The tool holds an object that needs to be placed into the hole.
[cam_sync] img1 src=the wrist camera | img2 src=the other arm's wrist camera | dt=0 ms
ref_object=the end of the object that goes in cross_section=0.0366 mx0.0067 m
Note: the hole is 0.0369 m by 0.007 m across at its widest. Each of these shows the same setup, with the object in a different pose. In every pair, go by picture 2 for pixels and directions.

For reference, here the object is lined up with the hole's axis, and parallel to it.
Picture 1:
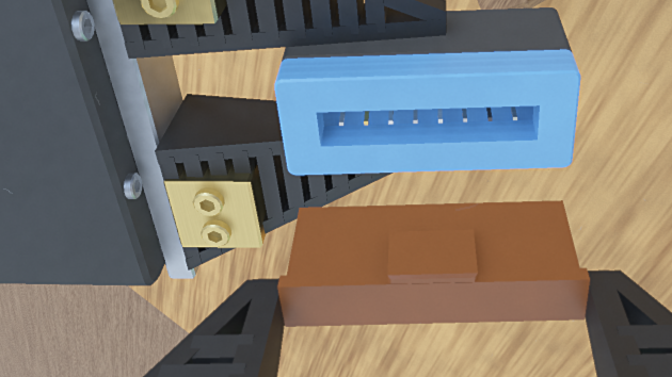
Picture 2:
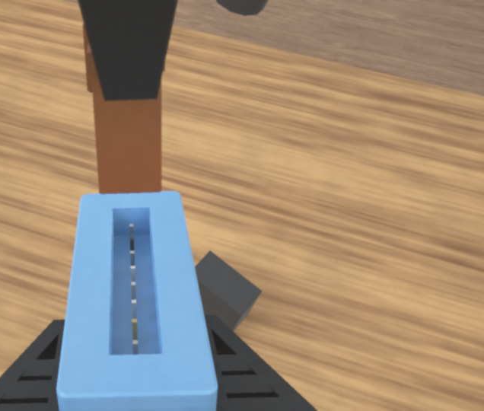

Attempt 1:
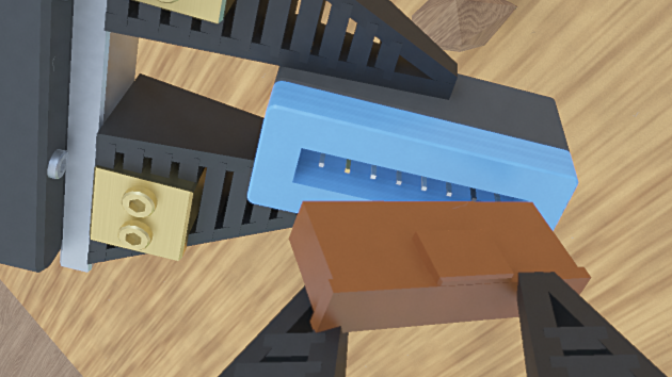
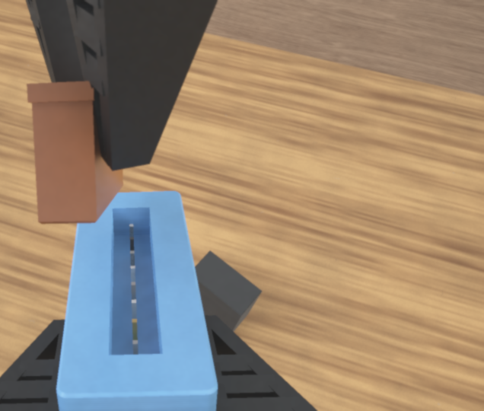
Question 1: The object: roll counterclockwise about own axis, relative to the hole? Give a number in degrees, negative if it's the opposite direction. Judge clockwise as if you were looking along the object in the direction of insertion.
-4
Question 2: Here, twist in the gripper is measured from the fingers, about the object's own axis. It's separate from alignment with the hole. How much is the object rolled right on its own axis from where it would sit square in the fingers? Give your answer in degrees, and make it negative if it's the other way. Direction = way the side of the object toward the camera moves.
-24
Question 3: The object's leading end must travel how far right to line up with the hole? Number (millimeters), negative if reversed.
5.9
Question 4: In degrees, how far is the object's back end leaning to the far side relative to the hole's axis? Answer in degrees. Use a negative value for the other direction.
22
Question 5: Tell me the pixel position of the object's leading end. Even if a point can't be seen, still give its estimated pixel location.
(90, 201)
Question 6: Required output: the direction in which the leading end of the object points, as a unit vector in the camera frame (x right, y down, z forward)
[0.03, 0.99, 0.14]

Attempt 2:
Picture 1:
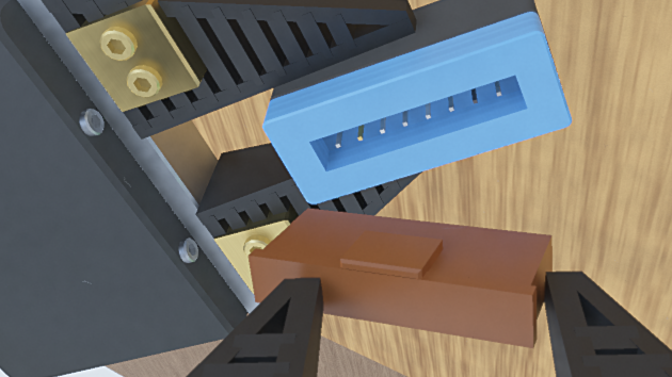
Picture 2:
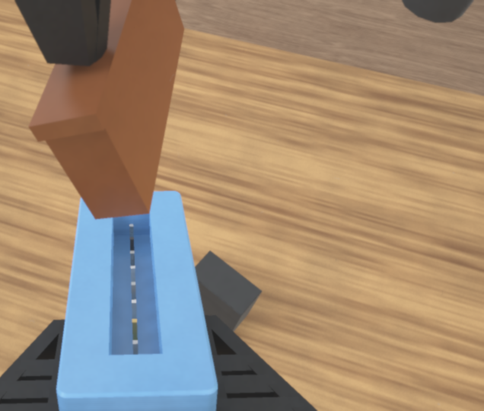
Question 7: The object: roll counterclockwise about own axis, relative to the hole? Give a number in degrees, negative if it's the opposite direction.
-14
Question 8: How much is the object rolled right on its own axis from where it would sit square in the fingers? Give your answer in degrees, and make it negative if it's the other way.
2
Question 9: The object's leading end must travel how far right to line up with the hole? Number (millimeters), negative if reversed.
-2.5
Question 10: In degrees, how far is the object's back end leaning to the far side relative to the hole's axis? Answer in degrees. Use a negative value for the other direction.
-16
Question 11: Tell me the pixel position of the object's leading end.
(146, 112)
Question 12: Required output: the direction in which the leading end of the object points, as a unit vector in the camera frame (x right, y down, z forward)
[0.37, 0.64, 0.68]

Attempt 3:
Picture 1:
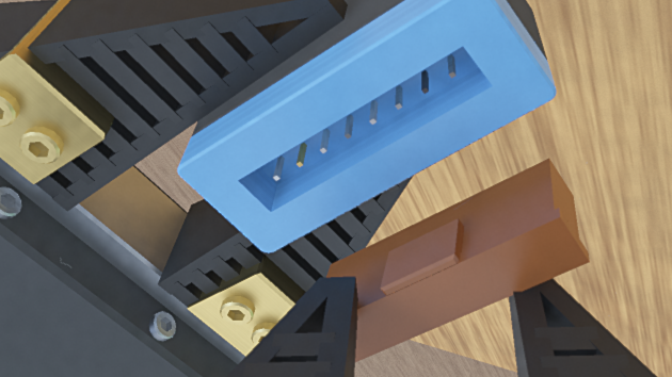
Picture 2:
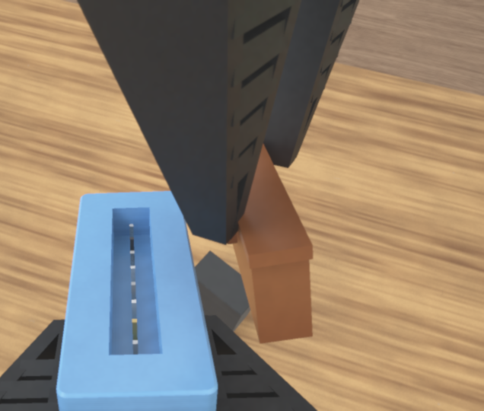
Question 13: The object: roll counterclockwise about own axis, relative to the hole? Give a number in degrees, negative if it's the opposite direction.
-1
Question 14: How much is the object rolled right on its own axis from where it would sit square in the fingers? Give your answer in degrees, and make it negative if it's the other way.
31
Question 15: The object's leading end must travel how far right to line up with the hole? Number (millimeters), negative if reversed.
-19.5
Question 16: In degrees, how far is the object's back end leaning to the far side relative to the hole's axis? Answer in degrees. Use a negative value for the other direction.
-2
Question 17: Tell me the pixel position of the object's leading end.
(257, 255)
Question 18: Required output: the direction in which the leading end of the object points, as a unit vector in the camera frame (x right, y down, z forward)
[0.21, 0.83, 0.51]

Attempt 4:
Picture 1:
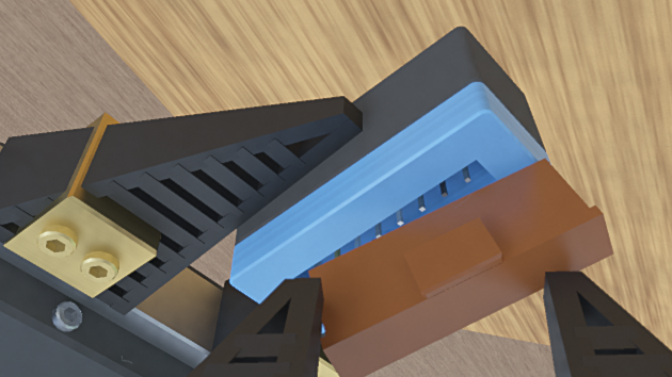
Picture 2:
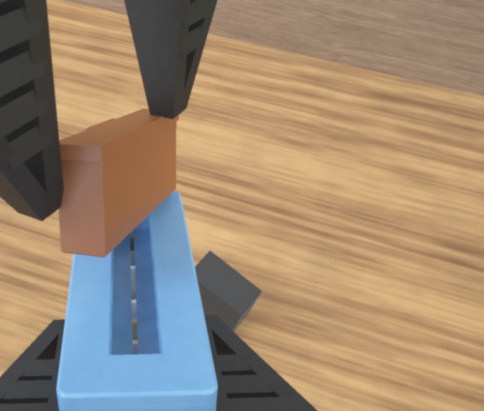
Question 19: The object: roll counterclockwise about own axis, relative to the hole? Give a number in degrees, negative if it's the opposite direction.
-20
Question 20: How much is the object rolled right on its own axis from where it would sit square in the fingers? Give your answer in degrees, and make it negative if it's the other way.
17
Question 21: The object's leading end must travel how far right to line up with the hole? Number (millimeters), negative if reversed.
0.5
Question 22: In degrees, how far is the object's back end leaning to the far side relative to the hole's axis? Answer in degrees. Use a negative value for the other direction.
14
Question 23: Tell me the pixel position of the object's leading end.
(128, 216)
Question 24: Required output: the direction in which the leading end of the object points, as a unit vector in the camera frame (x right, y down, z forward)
[0.03, 0.96, 0.29]

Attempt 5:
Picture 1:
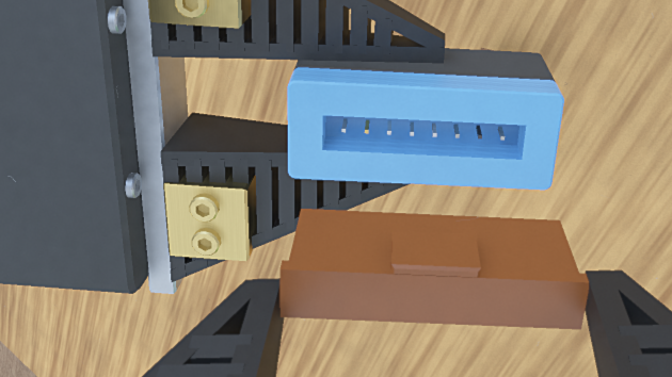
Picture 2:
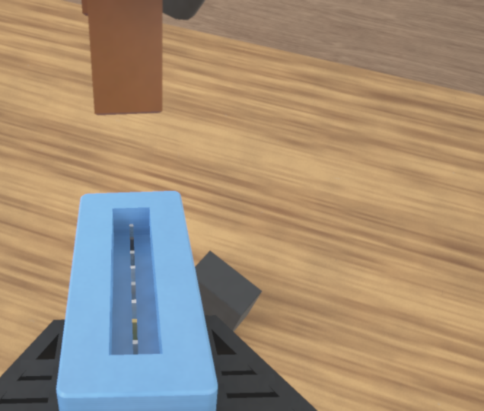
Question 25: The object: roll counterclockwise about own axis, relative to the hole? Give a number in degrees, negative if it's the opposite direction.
0
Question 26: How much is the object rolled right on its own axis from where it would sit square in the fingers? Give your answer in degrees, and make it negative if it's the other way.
-5
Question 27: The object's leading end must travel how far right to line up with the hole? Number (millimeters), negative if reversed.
-0.1
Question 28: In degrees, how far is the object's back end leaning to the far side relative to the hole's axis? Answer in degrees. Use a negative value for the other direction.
0
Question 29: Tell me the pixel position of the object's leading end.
(126, 62)
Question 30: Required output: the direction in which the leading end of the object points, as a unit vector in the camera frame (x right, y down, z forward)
[0.04, 0.86, 0.51]
